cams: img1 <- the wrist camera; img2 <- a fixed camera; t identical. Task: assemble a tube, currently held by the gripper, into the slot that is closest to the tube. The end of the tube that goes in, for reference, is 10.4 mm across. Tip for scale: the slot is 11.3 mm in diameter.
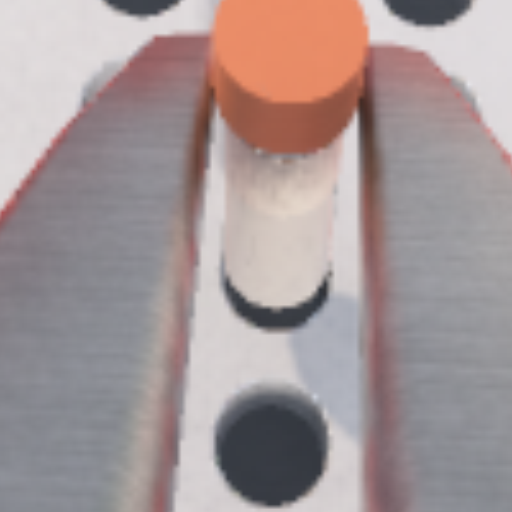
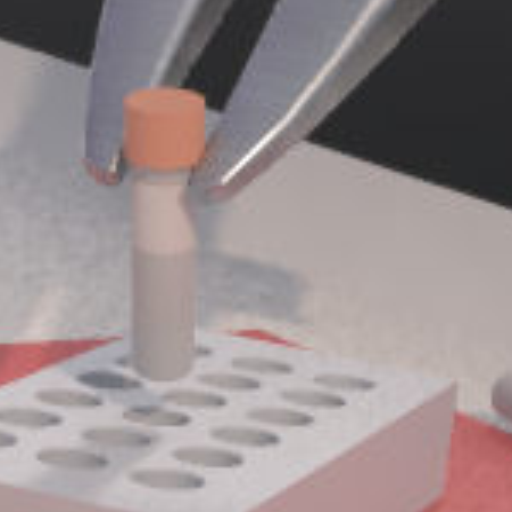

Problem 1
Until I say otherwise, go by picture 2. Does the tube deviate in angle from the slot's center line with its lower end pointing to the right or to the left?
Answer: right
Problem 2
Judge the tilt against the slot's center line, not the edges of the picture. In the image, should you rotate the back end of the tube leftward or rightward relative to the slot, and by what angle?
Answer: Rightward, 4.9°
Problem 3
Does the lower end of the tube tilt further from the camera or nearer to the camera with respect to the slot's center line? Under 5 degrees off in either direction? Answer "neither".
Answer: further
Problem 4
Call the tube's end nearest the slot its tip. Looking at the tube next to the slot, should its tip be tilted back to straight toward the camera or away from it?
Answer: Its tip should be tilted back toward the camera.
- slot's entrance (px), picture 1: (277, 271)
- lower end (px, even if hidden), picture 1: (276, 259)
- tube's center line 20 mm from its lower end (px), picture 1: (281, 171)
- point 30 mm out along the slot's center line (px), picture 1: (281, 208)
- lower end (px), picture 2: (162, 369)
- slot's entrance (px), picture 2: (155, 416)
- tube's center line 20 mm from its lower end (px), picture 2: (163, 255)
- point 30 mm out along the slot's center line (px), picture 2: (174, 237)
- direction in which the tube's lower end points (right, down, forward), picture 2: [-0.03, 0.89, 0.46]
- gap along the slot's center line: 8 mm
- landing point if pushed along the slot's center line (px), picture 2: (157, 416)
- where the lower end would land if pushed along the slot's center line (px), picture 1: (275, 274)
